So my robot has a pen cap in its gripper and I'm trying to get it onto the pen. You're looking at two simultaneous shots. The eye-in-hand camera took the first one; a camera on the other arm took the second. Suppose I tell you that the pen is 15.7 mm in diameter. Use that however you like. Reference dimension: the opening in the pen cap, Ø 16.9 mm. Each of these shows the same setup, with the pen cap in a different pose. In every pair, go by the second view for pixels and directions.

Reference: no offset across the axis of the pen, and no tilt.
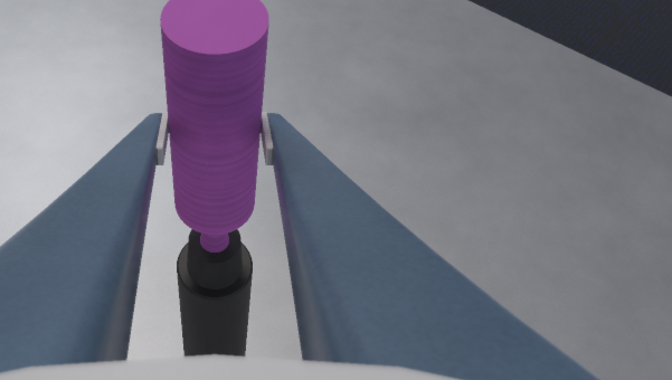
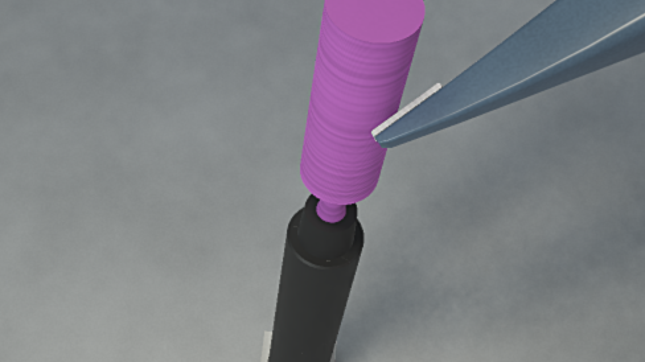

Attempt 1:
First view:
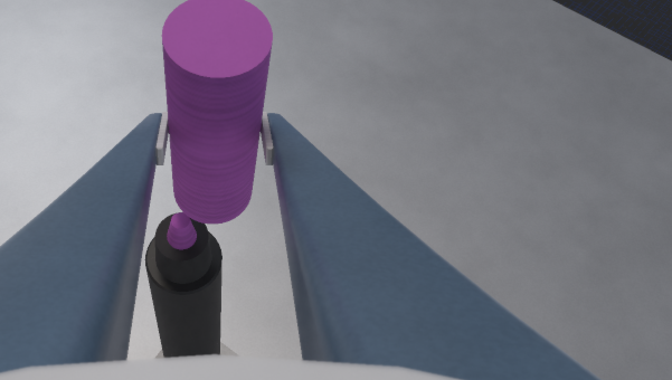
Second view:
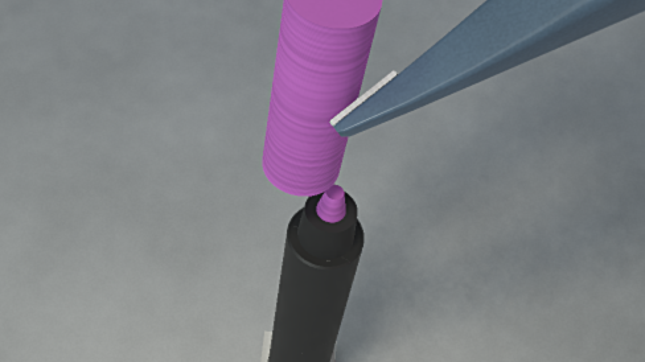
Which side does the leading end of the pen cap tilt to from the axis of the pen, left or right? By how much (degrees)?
Left, 1°
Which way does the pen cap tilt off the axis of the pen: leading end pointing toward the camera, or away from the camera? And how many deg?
Toward, 2°
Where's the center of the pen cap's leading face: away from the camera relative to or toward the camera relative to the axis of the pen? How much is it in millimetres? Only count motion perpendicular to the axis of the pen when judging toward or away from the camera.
Away, 2.4 mm
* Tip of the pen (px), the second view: (334, 192)
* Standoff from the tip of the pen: 5.8 mm

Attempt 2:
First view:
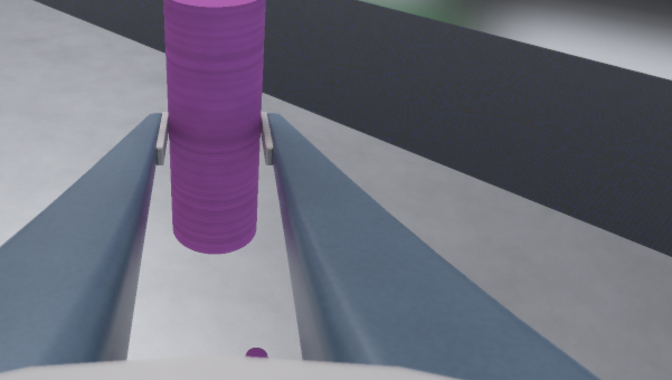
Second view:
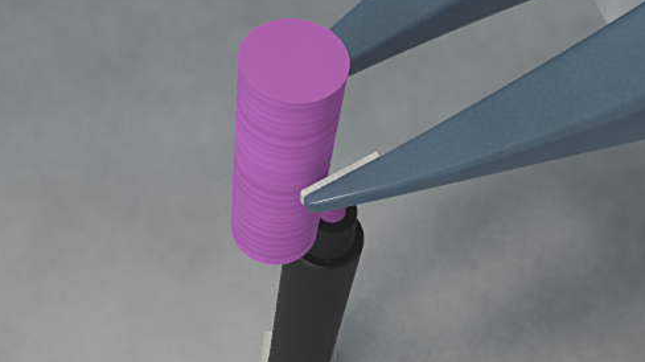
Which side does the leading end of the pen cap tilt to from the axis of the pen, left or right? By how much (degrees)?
0°
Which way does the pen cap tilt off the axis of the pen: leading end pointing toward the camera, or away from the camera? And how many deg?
0°
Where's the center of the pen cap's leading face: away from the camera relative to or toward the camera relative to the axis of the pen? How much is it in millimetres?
Toward, 22.7 mm
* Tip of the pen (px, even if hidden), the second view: (334, 192)
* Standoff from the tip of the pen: 15.3 mm

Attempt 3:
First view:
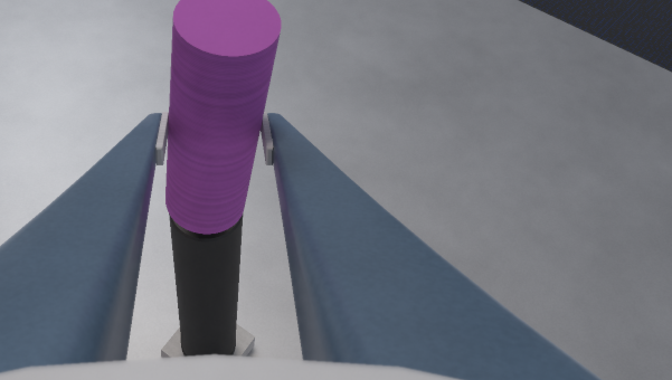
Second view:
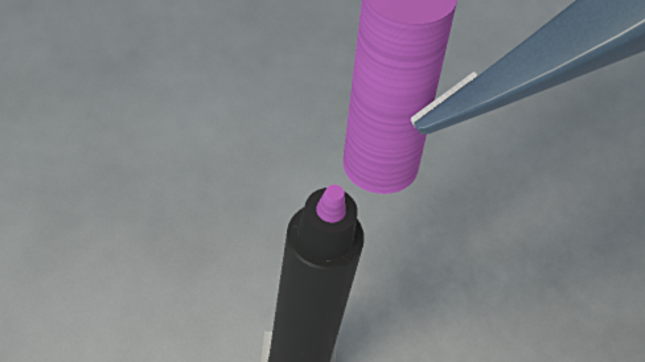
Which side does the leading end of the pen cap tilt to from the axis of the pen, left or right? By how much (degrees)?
Right, 4°
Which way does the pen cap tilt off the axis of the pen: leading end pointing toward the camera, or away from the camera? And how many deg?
Toward, 3°
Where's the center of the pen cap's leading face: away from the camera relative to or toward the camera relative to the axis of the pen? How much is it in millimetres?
Away, 9.9 mm
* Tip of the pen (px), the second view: (334, 192)
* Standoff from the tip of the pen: 3.0 mm

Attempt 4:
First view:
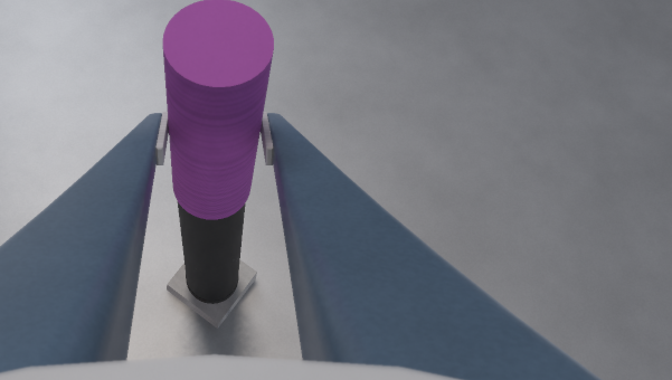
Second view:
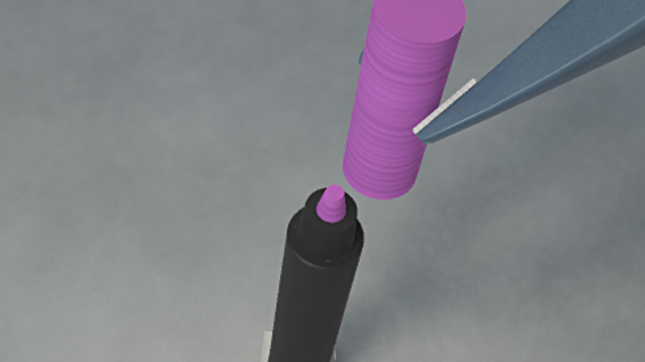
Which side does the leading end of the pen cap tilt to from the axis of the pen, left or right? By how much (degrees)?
Right, 1°
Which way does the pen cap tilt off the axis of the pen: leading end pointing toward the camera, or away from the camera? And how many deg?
Toward, 1°
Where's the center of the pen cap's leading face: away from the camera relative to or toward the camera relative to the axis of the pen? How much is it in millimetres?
Away, 10.2 mm
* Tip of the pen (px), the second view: (334, 192)
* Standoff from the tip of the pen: 0.4 mm

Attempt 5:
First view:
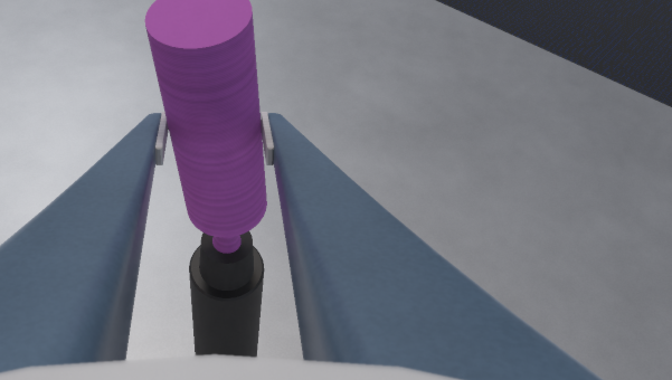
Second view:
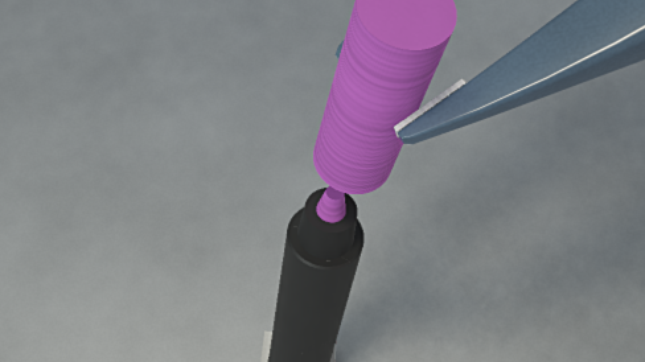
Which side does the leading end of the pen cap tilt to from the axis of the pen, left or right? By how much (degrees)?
Left, 4°
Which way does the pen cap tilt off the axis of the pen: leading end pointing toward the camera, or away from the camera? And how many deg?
Away, 4°
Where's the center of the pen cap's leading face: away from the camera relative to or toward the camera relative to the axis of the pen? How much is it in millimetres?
Away, 2.2 mm
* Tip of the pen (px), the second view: (334, 192)
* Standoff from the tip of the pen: 12.4 mm
